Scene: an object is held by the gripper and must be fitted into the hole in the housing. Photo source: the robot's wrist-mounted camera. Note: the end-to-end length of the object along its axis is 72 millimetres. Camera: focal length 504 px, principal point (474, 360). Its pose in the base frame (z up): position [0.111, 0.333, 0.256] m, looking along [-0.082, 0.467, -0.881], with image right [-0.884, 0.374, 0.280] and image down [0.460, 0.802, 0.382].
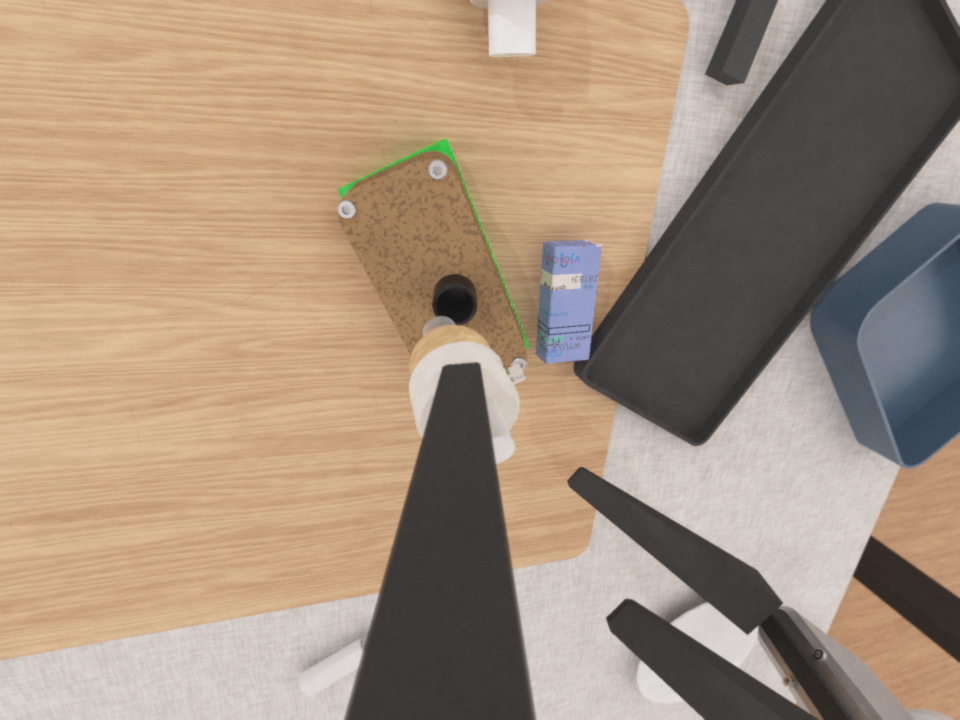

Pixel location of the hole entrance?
(454, 306)
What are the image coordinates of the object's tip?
(439, 330)
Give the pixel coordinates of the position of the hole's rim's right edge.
(473, 306)
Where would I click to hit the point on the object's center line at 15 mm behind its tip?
(446, 350)
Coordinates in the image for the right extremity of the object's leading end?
(455, 329)
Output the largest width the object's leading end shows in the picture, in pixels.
32
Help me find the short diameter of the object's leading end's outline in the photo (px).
28
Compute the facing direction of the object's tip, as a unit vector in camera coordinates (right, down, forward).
[-0.22, -0.52, 0.82]
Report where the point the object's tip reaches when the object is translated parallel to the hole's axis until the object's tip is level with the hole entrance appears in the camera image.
(440, 320)
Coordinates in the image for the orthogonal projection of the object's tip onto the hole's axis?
(454, 316)
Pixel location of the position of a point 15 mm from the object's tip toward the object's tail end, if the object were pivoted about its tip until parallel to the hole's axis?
(438, 348)
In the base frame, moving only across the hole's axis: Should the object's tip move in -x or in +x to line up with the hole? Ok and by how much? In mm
7.5 mm -x
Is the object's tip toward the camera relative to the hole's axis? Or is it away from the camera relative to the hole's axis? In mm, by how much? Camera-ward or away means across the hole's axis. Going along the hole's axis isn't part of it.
6.5 mm away
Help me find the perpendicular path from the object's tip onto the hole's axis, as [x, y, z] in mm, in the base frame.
[-7.5, -3.4, 2.1]
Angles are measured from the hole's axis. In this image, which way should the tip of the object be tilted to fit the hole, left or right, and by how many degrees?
Right, 11 degrees
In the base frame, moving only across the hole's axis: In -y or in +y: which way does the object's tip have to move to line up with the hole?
-y
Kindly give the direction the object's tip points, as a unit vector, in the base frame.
[-0.11, -0.12, -0.99]
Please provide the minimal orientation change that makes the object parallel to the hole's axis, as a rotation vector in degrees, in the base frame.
[7, 9, -2]
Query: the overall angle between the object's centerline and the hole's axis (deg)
12
